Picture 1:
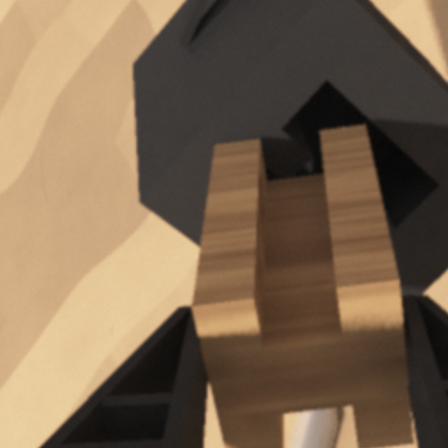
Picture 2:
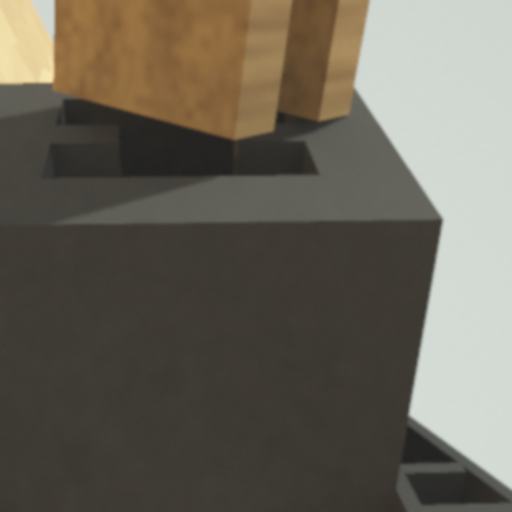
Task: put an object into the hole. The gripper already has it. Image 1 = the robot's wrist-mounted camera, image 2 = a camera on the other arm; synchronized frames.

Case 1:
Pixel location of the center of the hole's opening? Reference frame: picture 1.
x=327, y=194

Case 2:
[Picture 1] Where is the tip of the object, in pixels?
x=300, y=204

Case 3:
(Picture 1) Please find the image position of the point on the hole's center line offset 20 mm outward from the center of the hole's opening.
x=355, y=259

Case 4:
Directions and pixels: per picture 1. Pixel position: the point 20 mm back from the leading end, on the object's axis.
x=303, y=270

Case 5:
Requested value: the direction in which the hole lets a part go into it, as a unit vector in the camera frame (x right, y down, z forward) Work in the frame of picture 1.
[-0.17, -0.56, 0.81]

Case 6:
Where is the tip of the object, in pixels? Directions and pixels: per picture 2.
x=205, y=102

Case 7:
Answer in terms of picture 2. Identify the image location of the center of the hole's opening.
x=177, y=132

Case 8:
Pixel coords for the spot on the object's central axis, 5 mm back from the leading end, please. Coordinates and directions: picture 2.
x=211, y=47

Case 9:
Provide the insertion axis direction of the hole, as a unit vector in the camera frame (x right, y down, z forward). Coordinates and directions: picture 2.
[-0.01, 0.80, 0.60]

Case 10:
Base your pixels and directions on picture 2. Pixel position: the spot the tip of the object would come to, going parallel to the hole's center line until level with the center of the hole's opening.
x=205, y=121

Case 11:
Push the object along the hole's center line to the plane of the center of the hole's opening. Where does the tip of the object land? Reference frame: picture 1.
x=298, y=199

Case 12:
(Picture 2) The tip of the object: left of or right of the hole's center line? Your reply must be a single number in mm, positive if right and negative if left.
2.7

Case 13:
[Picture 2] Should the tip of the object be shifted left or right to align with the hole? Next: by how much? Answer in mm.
left, 2.7 mm

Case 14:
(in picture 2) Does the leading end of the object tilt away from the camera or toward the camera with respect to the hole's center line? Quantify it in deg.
toward, 5°

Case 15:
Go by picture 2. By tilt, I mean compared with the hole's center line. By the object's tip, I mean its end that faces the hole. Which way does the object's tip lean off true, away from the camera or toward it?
Toward

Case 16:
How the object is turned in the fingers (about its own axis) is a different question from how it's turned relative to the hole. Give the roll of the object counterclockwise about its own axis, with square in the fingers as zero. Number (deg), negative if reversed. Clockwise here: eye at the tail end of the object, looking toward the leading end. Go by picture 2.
5

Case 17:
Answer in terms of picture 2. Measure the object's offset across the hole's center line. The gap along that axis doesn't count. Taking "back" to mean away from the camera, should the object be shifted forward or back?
forward

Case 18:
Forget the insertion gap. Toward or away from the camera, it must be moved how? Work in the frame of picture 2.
Toward the camera

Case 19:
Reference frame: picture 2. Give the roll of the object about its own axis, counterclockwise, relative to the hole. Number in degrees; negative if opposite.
-39

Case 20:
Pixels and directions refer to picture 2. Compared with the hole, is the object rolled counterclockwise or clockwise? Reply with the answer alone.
clockwise

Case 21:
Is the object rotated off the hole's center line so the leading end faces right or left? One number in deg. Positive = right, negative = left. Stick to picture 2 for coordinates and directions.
-6
